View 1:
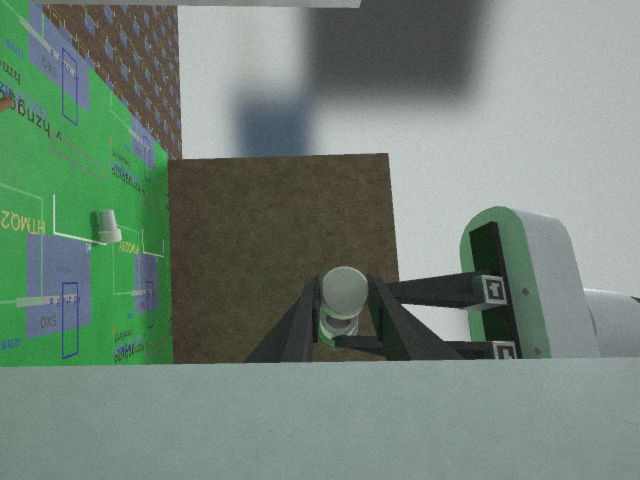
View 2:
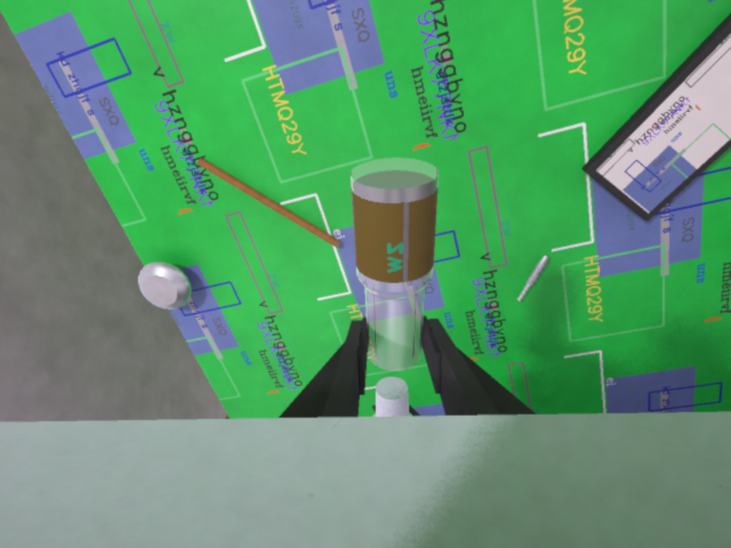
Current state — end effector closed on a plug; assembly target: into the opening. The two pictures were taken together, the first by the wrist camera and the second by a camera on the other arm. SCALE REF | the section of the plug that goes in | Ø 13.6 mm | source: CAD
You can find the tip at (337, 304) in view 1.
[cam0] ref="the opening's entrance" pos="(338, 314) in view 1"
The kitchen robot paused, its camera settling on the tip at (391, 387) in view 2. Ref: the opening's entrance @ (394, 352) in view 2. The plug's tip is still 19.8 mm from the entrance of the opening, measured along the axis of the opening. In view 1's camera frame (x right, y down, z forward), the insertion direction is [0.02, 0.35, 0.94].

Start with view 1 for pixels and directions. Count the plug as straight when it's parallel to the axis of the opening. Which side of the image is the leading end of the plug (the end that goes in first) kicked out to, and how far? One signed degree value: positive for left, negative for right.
4°
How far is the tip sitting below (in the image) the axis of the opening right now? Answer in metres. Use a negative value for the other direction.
-0.0012
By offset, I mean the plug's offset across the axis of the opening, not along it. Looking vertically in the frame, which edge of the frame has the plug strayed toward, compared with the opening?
The top edge
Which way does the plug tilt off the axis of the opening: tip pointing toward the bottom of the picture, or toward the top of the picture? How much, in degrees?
up, 1°
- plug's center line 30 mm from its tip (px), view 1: (345, 290)
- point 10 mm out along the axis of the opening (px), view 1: (339, 310)
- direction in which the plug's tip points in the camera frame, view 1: [-0.05, 0.33, 0.94]
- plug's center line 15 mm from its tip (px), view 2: (392, 415)
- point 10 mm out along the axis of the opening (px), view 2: (394, 371)
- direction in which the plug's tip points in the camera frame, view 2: [-0.05, -0.87, -0.49]
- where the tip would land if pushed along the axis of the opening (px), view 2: (391, 350)
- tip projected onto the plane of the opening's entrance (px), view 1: (336, 311)
